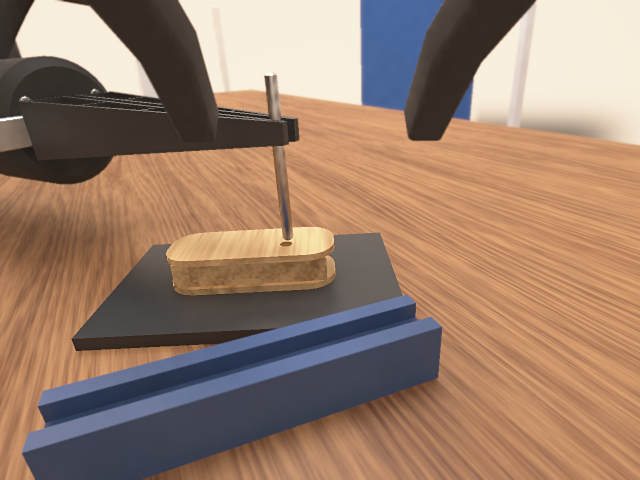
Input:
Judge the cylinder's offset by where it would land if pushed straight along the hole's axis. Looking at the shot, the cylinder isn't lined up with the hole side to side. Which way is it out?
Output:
Right
